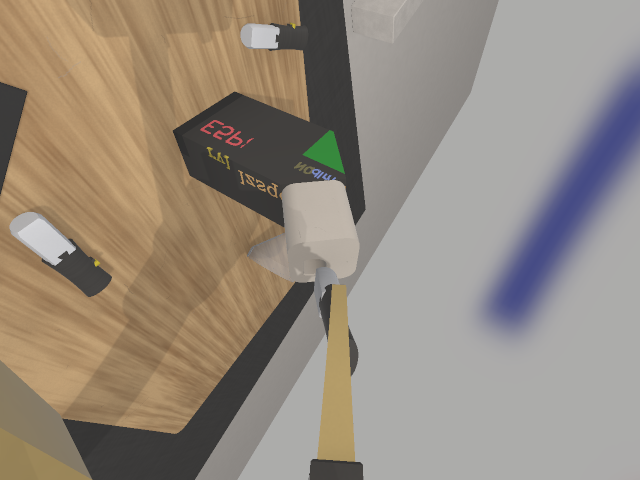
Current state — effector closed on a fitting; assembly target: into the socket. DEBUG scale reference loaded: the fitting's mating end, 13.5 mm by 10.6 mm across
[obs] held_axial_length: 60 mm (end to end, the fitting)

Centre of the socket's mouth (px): (312, 267)
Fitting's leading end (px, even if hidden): (322, 278)
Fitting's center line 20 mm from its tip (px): (328, 298)
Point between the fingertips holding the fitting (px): (336, 305)
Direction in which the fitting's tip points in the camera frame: [-0.11, -0.32, 0.94]
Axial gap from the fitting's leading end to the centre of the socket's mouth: 8 mm
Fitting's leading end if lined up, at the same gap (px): (314, 280)
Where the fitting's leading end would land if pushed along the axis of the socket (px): (320, 265)
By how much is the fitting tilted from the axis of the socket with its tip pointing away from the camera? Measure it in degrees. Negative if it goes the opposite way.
33
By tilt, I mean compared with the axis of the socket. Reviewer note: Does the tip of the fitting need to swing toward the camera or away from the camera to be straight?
The tip needs to swing 33° toward the camera.
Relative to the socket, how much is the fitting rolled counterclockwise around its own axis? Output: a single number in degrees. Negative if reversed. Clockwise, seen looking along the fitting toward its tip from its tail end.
-10
